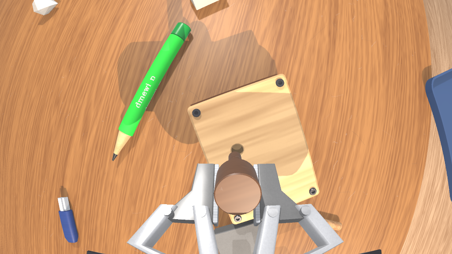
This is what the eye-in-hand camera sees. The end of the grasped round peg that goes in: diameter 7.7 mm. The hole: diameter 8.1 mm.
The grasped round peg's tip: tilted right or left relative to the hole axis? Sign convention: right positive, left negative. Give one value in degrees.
0
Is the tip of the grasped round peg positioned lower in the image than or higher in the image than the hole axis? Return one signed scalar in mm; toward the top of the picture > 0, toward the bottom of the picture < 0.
-1
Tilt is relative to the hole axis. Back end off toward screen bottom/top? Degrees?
Toward screen bottom, 2°
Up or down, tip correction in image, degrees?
Down 2°
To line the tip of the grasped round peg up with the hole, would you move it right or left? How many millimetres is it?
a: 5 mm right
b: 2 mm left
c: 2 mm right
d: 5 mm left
c
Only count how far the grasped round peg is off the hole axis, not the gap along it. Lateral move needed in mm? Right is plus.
2 mm
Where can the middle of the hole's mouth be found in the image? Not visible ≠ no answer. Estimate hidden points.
(237, 150)
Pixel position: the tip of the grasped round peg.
(234, 157)
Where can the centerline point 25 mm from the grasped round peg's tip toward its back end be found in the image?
(235, 171)
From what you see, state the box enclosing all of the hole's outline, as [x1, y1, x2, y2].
[231, 144, 243, 156]
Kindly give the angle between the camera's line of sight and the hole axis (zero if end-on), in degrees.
13
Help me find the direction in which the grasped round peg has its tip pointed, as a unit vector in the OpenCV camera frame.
[0.01, -0.16, 0.99]
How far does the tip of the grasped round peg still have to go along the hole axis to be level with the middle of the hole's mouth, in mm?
Can't tell exactly from nearly end-on: about 4 to 20 mm. A look from the side would help.
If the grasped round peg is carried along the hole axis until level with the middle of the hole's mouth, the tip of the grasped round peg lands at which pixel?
(234, 151)
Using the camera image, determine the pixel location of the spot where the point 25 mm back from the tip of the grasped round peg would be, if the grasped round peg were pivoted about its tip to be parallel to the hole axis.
(235, 169)
